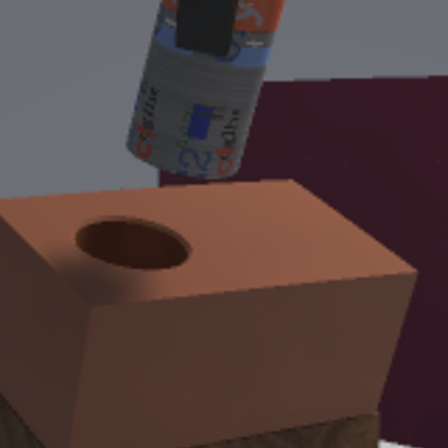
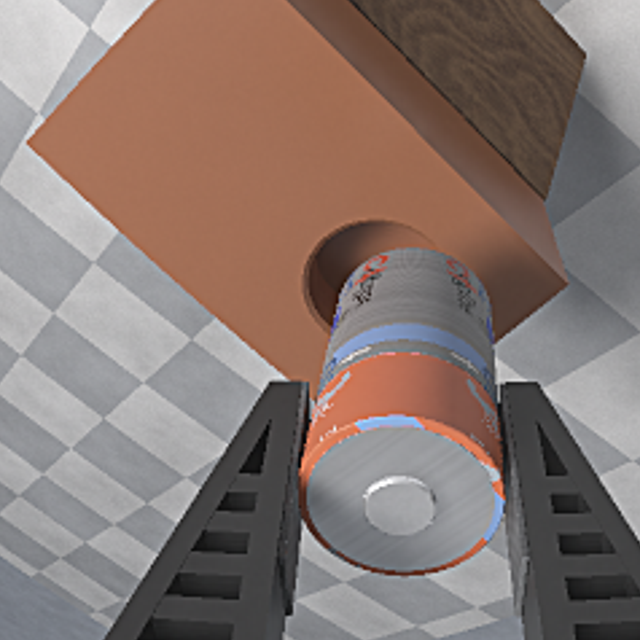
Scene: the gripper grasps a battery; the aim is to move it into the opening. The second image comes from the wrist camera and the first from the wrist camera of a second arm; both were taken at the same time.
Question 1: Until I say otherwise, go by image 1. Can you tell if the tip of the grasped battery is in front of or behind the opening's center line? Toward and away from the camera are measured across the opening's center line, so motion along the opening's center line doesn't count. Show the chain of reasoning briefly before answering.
Image 1: tip at (181, 157), opening at (131, 241)
Image 2: tip at (414, 317), opening at (377, 287)
Let g be the gap along the axis, d the offset away from image 1's camera, and s the offset to the right in image 1
s ≈ 7.6 mm
In image 1 it looks 21.0 mm out along the axis: 0.91 g + 0.41 d - 0.01 s = 21.0
In image 2 it looks 6.5 mm across the axis (right is positive): -0.98 d - 0.22 s = 6.5
Solving: g = 26.9 mm, d = -8.3 mm
Final answer: in front
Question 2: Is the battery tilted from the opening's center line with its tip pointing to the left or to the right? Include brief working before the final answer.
Tip at (181, 157)
20 mm back along its center line: (203, 74)
If it were straight, that would be at (199, 74)
The difference has a component of 3.9 px to the right
At about 4.54 px/mm, that's 3.9 / 4.54 = 0.9 mm
Its rear end leans asin(0.9 / 20) = 3° that way, so its tip points to the left
Final answer: left
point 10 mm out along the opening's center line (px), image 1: (139, 203)
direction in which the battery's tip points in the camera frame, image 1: [-0.26, 0.80, 0.54]
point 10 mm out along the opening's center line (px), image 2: (375, 312)
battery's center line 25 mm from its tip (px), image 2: (408, 396)
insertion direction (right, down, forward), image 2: [-0.02, -0.34, 0.94]
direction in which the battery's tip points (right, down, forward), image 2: [0.02, -0.31, 0.95]
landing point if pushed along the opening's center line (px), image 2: (413, 247)
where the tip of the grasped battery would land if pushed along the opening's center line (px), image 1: (160, 261)
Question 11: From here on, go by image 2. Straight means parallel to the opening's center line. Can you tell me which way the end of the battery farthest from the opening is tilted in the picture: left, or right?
Left
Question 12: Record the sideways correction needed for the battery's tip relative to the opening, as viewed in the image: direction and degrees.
Left, 2°
